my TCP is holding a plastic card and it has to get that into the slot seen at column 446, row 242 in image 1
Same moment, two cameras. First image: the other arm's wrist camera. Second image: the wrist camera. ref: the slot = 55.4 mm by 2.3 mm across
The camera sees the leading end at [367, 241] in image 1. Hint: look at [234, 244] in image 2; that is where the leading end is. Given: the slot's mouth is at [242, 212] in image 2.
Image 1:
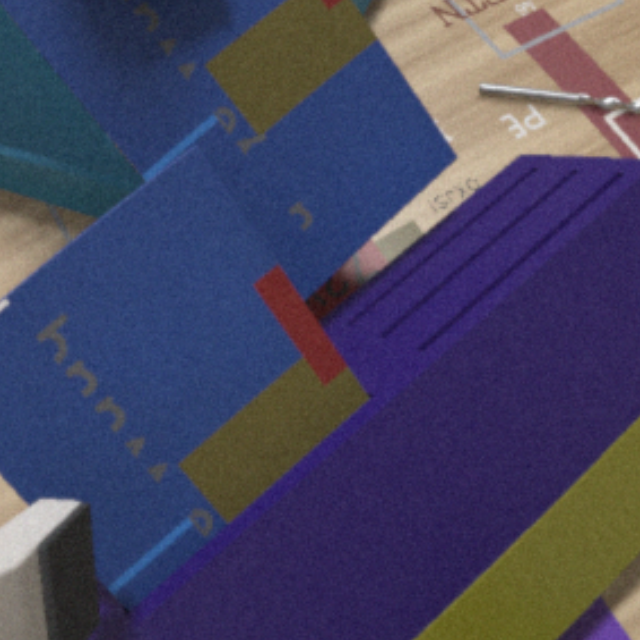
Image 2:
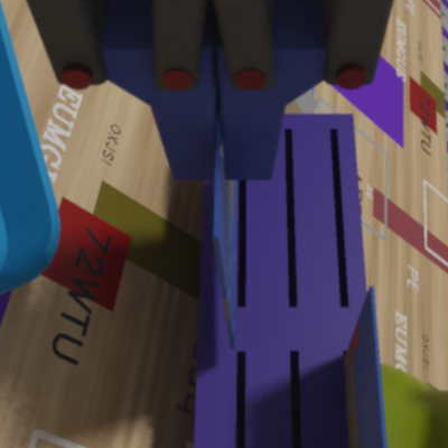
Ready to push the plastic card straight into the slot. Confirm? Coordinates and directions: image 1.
Not yet. Tilt the plastic card's rear end 4° right, pivoting on its leading end. Move the plastic card 14 mm right and 4 mm away from the camera. Then push it straight in.
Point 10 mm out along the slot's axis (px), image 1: [424, 203]
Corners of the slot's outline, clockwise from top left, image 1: [346, 323], [532, 168], [538, 168], [351, 325]
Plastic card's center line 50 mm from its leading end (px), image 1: [217, 40]
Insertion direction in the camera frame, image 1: [0.50, 0.73, 0.47]
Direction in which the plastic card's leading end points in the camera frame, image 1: [0.55, 0.68, 0.48]
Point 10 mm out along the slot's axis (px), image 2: [241, 197]
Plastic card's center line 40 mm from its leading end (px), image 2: [229, 187]
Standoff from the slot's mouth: 10 mm
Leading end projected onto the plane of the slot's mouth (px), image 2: [235, 259]
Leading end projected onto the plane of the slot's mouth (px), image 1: [393, 282]
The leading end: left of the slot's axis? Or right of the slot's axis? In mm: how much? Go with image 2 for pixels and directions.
Left, 3 mm
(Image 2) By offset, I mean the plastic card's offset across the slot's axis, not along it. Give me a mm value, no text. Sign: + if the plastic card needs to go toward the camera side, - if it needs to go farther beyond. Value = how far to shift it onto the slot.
-14
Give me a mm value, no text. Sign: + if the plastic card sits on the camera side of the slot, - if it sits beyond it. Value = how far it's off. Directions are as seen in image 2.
14
